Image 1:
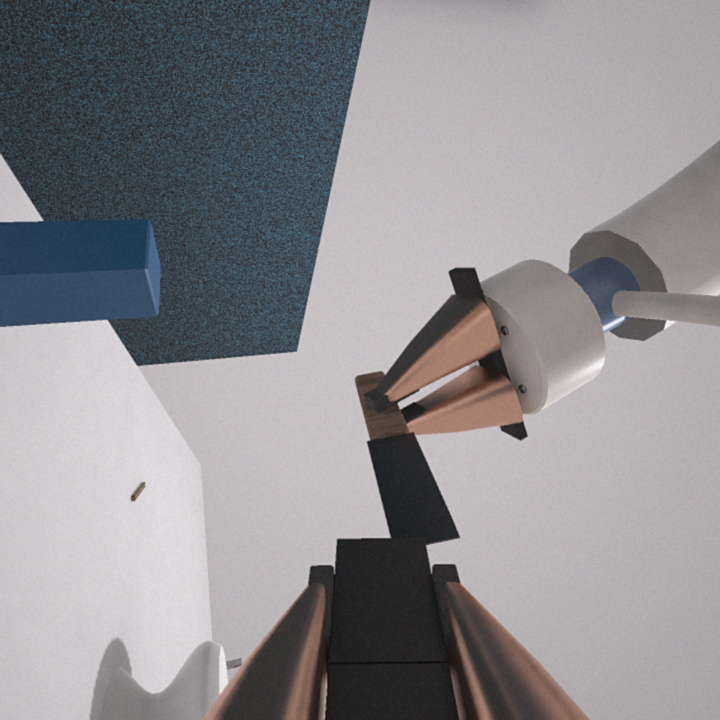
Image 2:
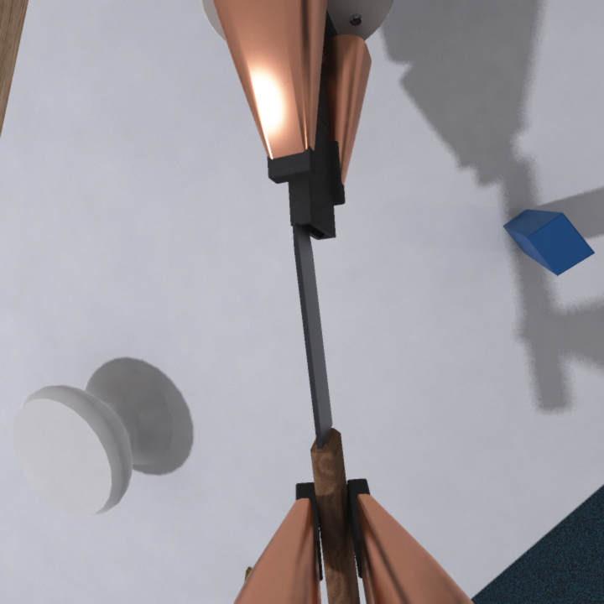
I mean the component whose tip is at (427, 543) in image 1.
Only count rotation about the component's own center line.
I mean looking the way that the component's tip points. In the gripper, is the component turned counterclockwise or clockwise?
Counterclockwise
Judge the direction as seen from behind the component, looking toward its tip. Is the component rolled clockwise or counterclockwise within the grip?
Counterclockwise
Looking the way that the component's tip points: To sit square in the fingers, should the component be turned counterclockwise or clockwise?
Clockwise
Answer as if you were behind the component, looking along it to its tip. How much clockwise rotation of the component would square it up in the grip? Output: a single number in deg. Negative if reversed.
+12
